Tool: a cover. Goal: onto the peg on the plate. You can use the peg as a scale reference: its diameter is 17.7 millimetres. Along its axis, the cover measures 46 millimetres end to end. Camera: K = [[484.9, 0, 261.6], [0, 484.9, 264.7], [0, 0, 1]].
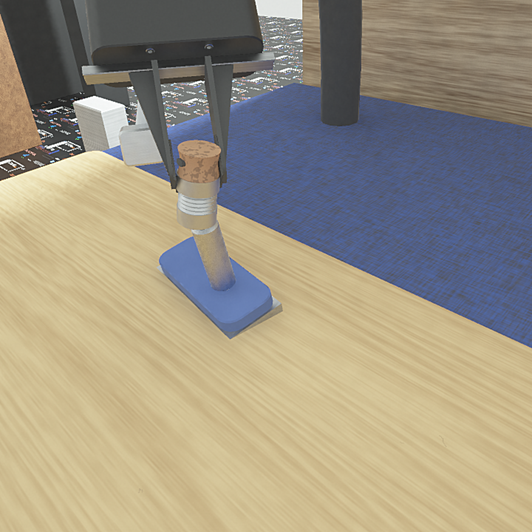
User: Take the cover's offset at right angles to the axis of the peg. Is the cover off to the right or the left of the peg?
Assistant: It's off to the left.
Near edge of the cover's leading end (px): (200, 230)
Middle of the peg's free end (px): (203, 223)
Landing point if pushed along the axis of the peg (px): (198, 224)
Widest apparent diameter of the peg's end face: 22 px
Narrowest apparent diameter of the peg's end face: 12 px
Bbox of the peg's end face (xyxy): [193, 216, 214, 230]
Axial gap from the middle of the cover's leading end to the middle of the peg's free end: 3.8 mm
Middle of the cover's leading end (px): (196, 219)
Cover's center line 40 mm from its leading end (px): (199, 159)
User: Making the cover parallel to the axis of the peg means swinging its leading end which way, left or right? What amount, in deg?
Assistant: Right, 18°
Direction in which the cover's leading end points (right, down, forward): [-0.11, 0.80, 0.59]
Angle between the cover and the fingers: 49°
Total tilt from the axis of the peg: 18°
